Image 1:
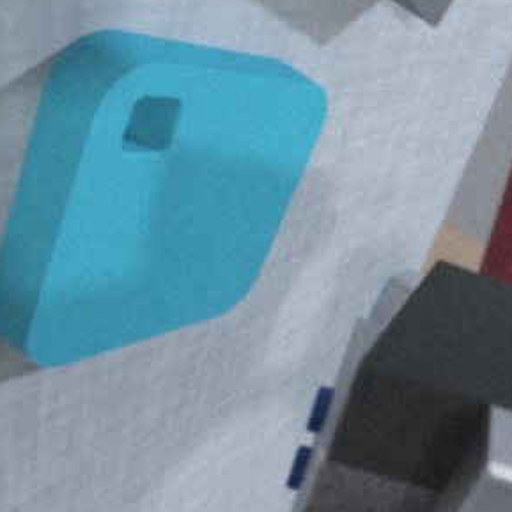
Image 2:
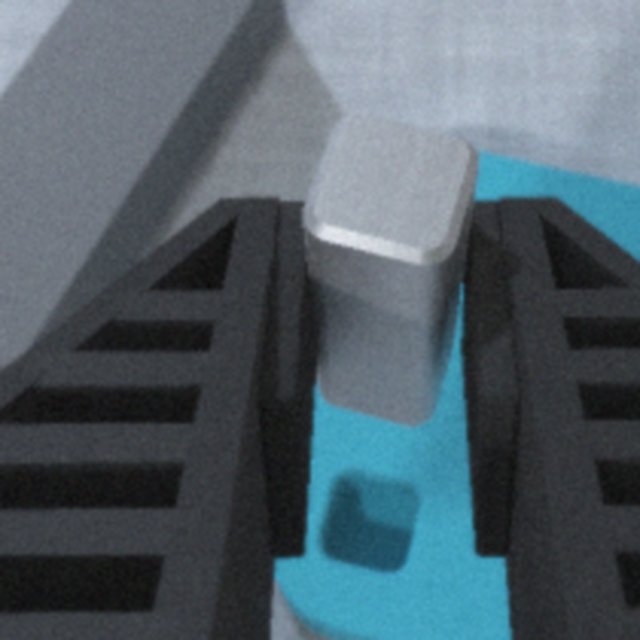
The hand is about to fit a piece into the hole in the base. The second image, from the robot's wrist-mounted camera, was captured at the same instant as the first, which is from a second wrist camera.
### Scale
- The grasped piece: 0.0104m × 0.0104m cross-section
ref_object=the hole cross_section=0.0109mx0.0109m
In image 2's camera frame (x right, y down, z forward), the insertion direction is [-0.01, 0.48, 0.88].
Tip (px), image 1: [387, 294]
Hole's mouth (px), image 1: [152, 127]
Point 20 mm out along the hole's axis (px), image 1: [239, 188]
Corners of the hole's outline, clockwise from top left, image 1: [137, 97], [184, 101], [165, 154], [119, 155]
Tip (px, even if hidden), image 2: [387, 364]
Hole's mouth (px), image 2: [370, 521]
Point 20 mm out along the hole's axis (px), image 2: [369, 478]
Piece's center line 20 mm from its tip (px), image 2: [390, 258]
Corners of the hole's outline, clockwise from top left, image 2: [339, 468], [423, 489], [403, 576], [316, 554]
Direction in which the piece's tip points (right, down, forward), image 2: [-0.02, 0.52, 0.85]
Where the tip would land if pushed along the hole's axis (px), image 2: [385, 510]
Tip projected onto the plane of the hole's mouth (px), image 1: [157, 135]
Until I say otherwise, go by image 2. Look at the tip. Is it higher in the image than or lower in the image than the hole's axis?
Higher
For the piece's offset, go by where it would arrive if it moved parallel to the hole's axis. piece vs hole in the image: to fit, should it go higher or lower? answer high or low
low
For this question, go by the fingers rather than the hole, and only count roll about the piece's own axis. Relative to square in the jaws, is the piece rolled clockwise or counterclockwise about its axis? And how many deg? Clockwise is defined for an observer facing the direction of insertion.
16.1° clockwise
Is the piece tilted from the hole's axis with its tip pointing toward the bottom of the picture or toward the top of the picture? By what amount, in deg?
3.0° down
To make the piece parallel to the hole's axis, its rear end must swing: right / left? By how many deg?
0.5° left
